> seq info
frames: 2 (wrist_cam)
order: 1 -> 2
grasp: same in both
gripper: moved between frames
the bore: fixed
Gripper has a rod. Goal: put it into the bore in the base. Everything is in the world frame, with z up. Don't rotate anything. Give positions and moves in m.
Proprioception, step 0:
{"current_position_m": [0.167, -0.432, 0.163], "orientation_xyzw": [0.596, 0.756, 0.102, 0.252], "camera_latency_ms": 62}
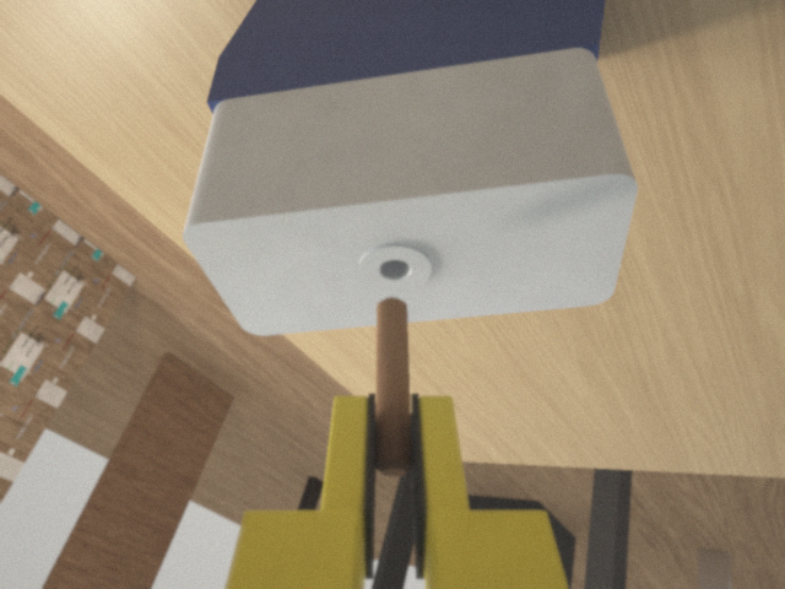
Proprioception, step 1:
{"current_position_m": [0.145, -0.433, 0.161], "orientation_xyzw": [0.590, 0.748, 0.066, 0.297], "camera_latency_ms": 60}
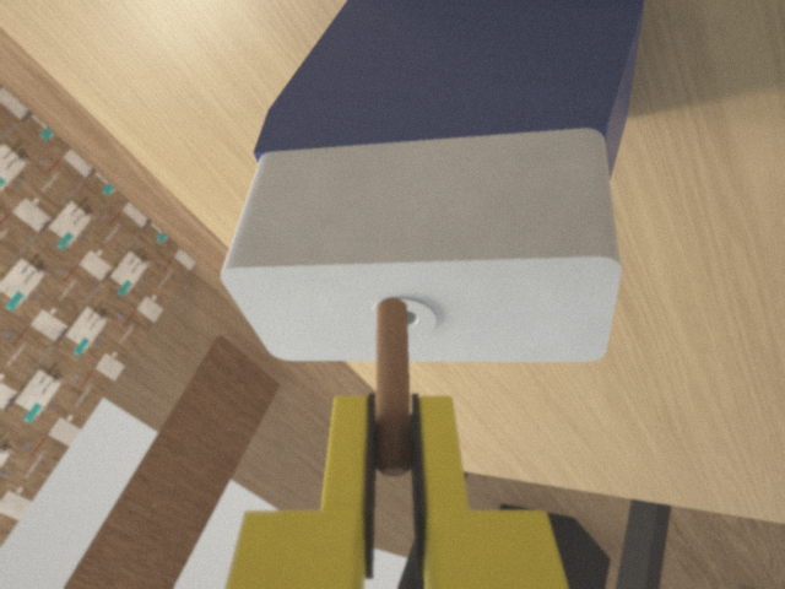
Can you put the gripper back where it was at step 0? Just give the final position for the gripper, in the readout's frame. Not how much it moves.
[0.167, -0.432, 0.163]
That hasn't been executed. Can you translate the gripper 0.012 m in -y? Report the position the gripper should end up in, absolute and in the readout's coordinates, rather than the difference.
[0.145, -0.445, 0.161]
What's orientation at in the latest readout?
[0.590, 0.748, 0.066, 0.297]
